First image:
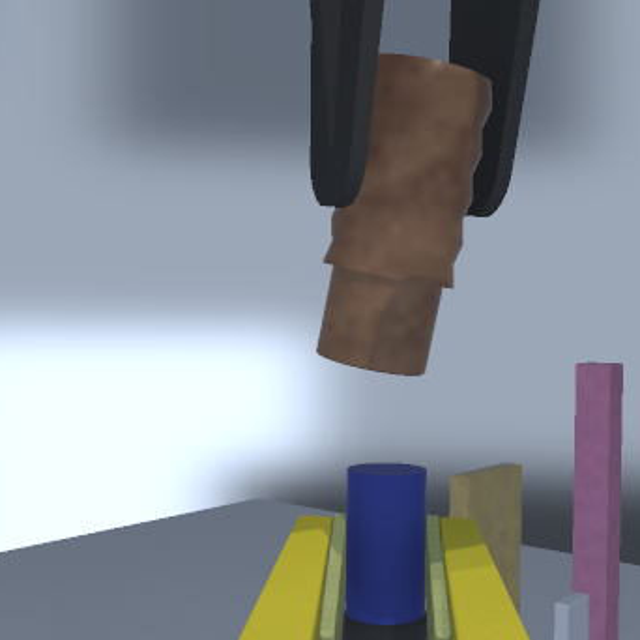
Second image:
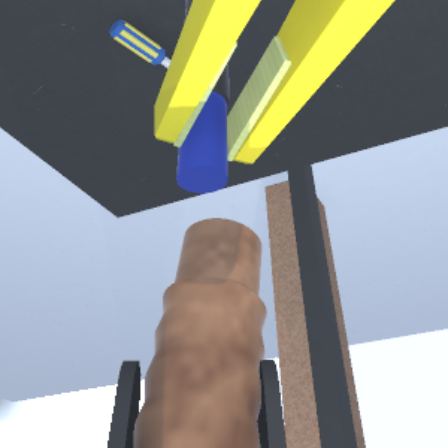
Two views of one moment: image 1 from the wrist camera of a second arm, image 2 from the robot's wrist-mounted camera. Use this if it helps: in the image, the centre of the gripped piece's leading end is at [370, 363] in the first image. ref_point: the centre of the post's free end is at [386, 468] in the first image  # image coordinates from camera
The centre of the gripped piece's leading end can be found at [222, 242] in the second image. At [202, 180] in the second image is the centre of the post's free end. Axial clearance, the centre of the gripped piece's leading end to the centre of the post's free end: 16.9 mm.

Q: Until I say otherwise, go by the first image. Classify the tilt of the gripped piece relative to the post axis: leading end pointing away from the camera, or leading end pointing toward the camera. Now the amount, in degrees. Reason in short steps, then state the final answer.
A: If it were straight, the gripped piece would be seen about 88° from end-on
It's seen about 83° from end-on
Its rear end leans 88 - 83 = 5° toward the camera, so its leading end points away from the camera
Final answer: Away, 5 deg
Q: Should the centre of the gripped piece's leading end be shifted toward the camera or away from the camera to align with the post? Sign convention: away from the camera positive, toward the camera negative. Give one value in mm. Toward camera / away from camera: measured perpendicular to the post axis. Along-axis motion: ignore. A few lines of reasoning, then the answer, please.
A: The first image: leading end at [370, 363], post at [386, 468]
The second image: leading end at [222, 242], post at [202, 180]
Let g be the gap along the axis, d the offset away from the first image's camera, and s the offset to the right in the first image
s ≈ -2.7 mm
In the first image it looks 15.8 mm out along the axis: 0.99 g + 0.16 d = 15.8
In the second image it looks 4.7 mm across the axis (right is positive): -0.41 d - 0.91 s = 4.7
Solving: g = 16.8 mm, d = -5.5 mm
Final answer: 5.5
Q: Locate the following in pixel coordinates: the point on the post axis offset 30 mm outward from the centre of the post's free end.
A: [388, 278]
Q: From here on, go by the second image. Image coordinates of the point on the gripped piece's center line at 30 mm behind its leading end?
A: [200, 410]
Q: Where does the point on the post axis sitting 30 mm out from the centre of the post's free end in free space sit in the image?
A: [198, 318]
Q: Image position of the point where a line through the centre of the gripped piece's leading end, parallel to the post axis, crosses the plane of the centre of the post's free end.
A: [222, 171]
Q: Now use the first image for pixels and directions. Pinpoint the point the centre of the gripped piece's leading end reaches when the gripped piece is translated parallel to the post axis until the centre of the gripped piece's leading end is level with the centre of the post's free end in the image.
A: [369, 474]
